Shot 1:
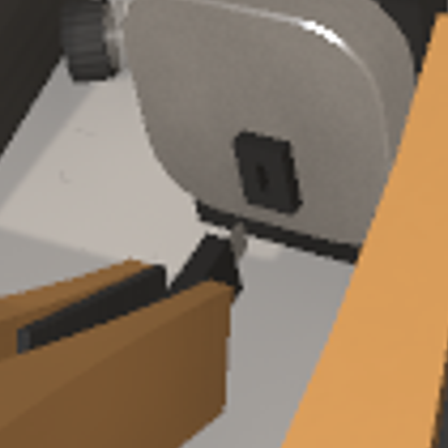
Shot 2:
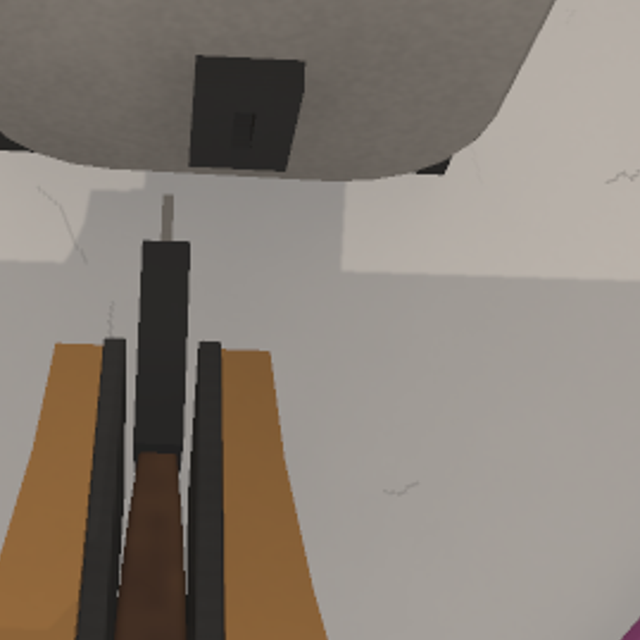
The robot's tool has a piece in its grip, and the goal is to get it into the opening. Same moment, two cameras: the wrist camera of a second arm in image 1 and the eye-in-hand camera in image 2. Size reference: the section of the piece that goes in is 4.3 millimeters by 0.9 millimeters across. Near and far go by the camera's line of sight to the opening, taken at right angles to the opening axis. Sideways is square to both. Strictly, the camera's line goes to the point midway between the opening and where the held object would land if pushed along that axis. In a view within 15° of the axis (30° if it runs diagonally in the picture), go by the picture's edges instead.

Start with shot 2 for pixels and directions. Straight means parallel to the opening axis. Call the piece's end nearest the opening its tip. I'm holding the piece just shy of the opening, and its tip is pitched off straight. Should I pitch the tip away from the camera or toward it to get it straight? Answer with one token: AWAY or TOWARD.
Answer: AWAY
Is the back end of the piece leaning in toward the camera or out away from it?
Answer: away
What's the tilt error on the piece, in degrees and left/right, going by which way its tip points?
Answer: 2° left
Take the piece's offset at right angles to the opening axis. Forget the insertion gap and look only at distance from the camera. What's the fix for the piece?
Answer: Move it toward the camera.
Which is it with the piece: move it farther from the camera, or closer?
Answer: Move it closer to the camera, 11.1 mm.
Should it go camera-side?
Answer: Yes.
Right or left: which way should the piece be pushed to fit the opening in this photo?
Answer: It should be pushed to the right.
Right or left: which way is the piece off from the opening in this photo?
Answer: It's off to the left.
